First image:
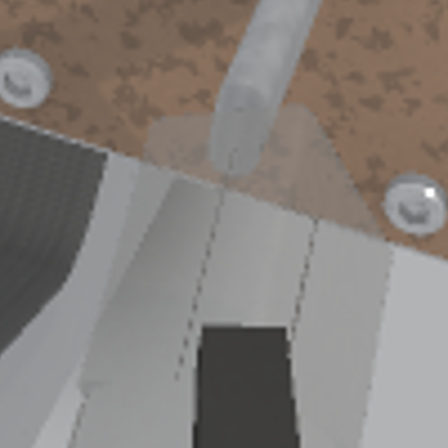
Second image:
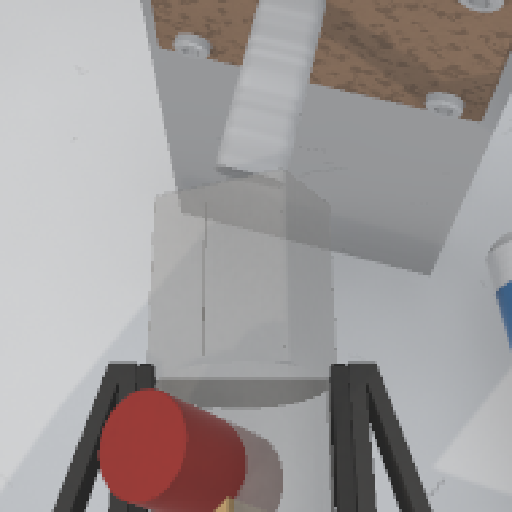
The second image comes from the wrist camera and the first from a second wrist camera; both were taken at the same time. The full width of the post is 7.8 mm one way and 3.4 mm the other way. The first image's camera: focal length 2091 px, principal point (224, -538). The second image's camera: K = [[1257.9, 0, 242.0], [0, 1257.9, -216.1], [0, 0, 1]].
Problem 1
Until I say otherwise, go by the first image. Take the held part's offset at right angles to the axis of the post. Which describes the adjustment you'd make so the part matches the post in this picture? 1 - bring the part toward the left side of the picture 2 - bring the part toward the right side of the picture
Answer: 1
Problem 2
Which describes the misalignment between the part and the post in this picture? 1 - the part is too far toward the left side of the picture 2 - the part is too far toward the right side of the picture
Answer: 2
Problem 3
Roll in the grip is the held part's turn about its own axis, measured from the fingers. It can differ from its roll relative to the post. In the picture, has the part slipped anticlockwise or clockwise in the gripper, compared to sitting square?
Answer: anticlockwise
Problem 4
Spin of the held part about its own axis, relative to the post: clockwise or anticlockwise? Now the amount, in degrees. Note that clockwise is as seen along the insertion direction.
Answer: Anticlockwise, 28.3 degrees
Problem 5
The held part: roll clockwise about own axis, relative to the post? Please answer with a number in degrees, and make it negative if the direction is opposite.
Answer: -28.3
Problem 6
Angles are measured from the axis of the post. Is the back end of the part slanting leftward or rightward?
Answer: It slants rightward.
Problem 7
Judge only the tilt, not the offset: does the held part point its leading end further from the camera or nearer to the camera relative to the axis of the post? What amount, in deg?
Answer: Nearer, 13.3 degrees
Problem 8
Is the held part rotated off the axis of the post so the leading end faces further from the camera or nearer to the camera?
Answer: Nearer
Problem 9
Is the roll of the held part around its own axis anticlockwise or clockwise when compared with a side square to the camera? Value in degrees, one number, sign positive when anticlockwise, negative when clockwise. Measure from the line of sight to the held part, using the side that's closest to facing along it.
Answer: 29.9
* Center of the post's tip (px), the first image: (237, 130)
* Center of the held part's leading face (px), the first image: (275, 185)
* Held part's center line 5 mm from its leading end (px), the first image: (259, 254)
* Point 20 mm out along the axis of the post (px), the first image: (143, 355)
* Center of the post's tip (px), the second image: (249, 176)
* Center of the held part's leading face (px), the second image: (242, 199)
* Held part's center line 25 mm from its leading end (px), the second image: (242, 466)
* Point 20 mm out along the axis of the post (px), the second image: (200, 372)
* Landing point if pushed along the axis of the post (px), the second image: (250, 166)
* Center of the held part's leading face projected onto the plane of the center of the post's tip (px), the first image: (288, 149)
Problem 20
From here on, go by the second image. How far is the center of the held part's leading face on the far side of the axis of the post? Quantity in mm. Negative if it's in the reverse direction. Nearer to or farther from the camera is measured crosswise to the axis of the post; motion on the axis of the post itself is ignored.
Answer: -4
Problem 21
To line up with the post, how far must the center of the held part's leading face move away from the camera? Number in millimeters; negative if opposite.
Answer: 4
